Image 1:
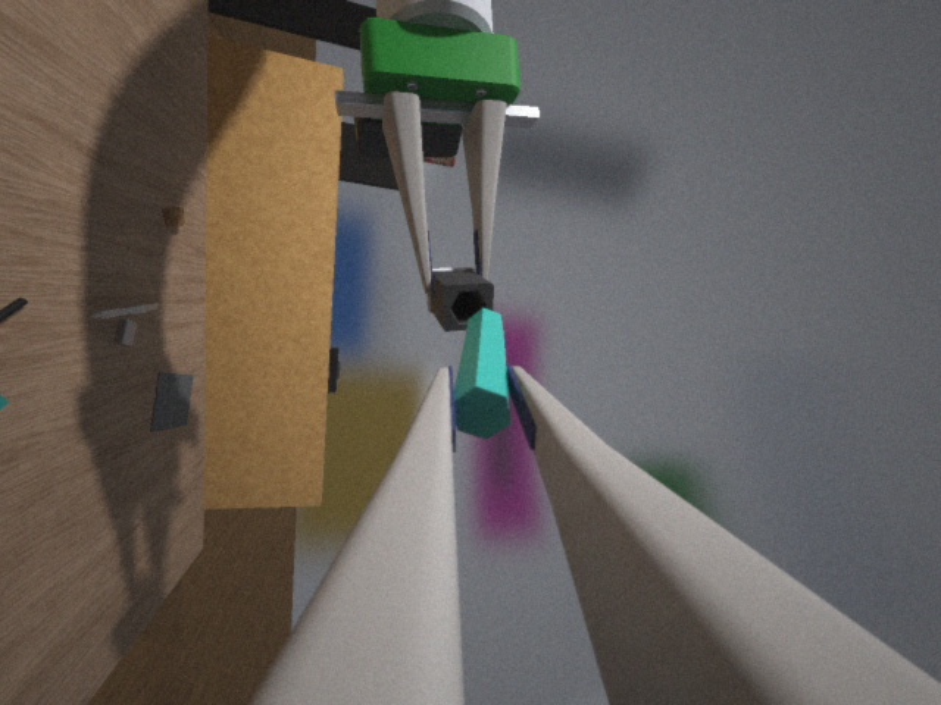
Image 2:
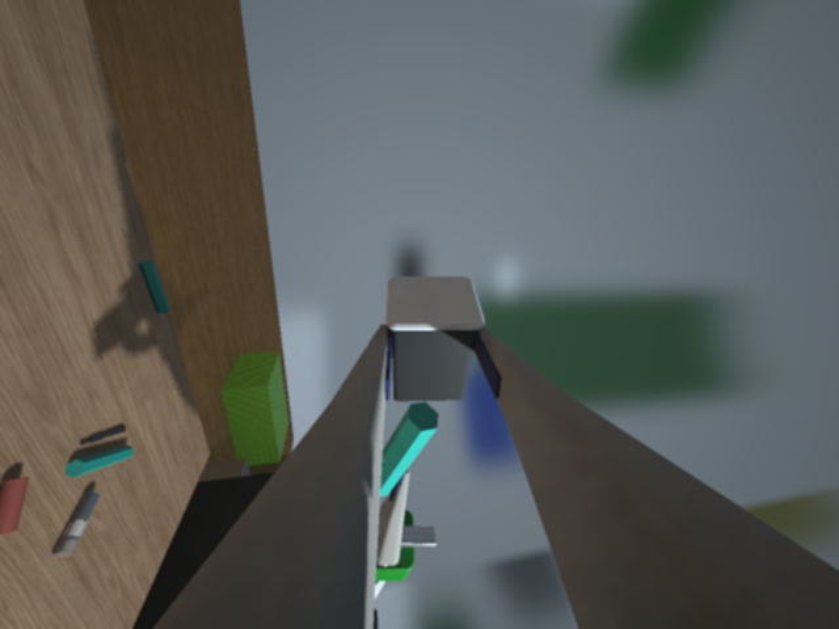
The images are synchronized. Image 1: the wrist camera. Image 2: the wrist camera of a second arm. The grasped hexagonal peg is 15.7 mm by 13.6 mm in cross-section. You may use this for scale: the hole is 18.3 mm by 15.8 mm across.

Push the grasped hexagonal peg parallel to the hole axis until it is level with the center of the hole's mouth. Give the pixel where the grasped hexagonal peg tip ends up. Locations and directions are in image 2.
(426, 375)

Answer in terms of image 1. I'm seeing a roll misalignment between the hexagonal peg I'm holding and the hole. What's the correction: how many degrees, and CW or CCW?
19° CCW

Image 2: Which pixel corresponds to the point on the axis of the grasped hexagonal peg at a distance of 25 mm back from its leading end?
(404, 444)

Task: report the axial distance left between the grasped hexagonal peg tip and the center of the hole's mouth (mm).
27.6

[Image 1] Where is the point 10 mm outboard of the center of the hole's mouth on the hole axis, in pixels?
(474, 313)

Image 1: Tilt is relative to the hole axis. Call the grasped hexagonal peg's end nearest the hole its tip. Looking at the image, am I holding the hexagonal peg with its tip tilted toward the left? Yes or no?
No

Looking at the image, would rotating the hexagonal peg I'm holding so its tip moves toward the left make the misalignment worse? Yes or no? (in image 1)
No

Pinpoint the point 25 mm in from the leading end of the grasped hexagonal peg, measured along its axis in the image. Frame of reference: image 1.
(484, 346)

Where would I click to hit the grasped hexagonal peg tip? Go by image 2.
(423, 415)

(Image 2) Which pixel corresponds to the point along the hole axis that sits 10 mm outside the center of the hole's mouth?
(425, 391)

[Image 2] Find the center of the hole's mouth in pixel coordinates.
(427, 375)

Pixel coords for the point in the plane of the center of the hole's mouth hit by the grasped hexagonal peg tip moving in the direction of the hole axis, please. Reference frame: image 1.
(468, 307)

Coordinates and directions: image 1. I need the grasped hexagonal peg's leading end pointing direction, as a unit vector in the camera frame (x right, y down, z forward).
[0.06, -0.38, 0.92]

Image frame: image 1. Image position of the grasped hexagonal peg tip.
(486, 325)

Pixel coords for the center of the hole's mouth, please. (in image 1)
(468, 307)

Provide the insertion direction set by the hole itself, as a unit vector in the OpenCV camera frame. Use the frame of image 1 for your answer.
[-0.28, -0.38, 0.88]

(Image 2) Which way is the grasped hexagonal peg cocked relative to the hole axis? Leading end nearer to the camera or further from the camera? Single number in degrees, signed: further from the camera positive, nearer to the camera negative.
3
